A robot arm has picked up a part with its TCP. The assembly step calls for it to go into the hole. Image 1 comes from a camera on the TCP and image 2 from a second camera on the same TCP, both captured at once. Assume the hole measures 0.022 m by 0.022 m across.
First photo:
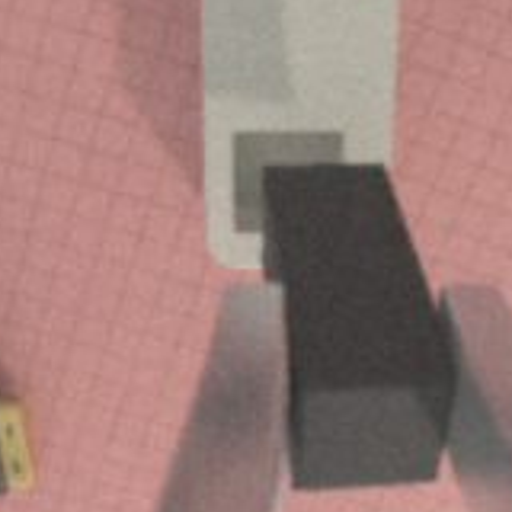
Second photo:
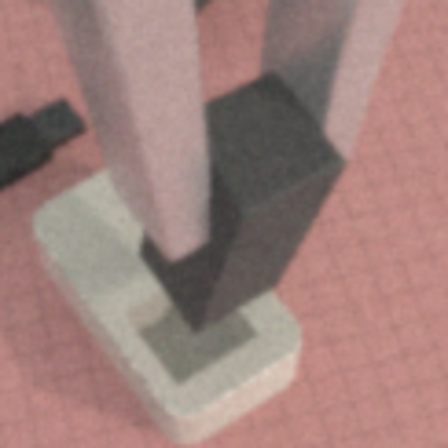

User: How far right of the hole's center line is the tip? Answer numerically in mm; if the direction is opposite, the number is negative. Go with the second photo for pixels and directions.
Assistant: 3.8
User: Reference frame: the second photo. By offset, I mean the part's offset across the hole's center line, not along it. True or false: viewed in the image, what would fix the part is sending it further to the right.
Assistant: False
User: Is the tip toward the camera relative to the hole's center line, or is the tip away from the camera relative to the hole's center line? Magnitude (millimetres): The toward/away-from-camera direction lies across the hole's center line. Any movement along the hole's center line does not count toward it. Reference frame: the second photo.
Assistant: Away, 4.1 mm
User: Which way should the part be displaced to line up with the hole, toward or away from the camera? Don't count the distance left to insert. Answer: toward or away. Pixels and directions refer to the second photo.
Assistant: toward
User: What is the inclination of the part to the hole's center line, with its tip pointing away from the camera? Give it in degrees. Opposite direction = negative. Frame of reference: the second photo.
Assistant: 5
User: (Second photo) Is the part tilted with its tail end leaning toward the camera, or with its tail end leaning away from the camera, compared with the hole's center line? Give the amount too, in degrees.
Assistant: Toward, 5°
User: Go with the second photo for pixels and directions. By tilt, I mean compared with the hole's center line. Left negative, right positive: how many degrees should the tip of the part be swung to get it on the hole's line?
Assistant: 9°
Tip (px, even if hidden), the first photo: [320, 212]
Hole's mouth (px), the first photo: [287, 183]
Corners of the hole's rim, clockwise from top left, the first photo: [231, 131], [344, 131], [340, 233], [232, 233]
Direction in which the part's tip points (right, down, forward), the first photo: [-0.08, -0.64, 0.77]
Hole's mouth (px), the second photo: [190, 323]
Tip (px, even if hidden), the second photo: [207, 271]
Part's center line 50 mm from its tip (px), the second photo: [253, 157]
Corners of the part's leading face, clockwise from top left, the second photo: [143, 256], [219, 215], [270, 286], [195, 330]
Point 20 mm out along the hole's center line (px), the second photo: [189, 281]
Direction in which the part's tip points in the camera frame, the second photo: [-0.17, 0.26, 0.95]
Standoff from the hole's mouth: 16.9 mm
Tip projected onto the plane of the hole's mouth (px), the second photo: [207, 307]
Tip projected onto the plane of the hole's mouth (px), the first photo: [315, 177]
